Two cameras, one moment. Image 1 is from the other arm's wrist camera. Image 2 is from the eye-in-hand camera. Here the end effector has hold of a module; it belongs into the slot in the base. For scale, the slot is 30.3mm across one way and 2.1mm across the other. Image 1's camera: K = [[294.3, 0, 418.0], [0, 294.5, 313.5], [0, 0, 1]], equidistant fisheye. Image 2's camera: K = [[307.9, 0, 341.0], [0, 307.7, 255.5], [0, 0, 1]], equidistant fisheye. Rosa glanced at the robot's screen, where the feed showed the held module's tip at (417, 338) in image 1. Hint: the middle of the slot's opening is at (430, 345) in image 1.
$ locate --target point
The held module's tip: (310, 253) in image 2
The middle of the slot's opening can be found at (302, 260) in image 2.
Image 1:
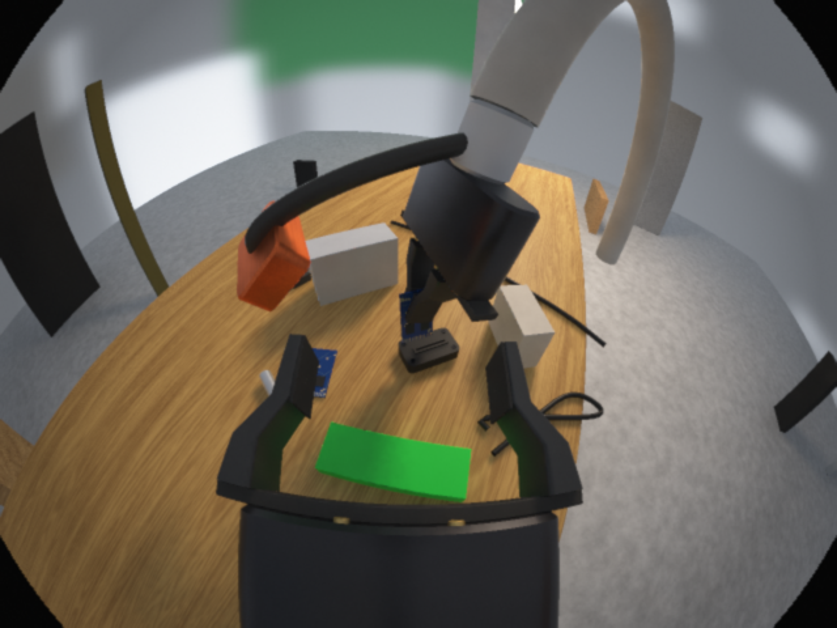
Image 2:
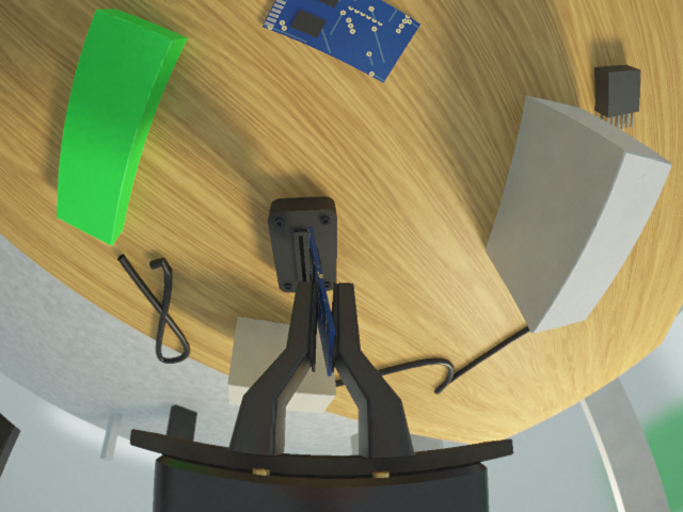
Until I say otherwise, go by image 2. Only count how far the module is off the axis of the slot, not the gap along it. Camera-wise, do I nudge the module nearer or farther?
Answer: farther
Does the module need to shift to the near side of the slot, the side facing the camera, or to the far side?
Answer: far
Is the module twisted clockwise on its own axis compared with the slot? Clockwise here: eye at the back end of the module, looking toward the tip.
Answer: yes
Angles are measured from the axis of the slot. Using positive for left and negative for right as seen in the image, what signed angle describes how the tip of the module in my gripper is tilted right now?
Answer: 6°
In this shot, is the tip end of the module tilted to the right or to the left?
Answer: It's tilted to the left.
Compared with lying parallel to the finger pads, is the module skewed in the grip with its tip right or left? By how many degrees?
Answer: 10° left
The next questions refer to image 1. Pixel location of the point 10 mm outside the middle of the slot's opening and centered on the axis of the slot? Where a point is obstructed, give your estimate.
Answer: (431, 338)
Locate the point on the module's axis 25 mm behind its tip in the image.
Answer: (417, 317)
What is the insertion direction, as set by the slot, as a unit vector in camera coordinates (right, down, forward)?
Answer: [-0.05, 0.71, 0.70]
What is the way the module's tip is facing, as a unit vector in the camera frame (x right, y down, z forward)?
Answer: [0.00, 0.78, 0.63]
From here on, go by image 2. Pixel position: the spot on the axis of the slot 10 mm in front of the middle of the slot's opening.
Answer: (302, 274)
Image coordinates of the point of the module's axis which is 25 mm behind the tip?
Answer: (318, 294)
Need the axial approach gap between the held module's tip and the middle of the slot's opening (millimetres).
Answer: 10
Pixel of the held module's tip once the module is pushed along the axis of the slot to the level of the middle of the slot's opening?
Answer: (310, 240)
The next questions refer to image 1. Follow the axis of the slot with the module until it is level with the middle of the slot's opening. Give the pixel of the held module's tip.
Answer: (416, 345)
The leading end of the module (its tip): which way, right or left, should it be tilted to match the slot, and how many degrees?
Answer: Left, 3°
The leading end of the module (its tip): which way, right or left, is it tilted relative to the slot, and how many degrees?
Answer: Right, 3°
